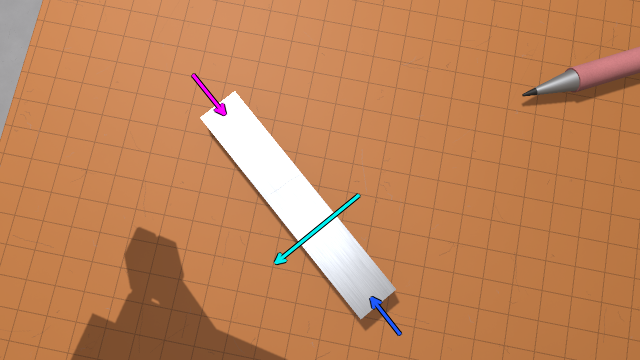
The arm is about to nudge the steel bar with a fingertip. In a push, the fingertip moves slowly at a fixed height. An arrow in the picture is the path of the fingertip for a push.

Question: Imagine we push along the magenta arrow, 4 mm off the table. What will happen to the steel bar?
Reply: It slides along with almost no turn.
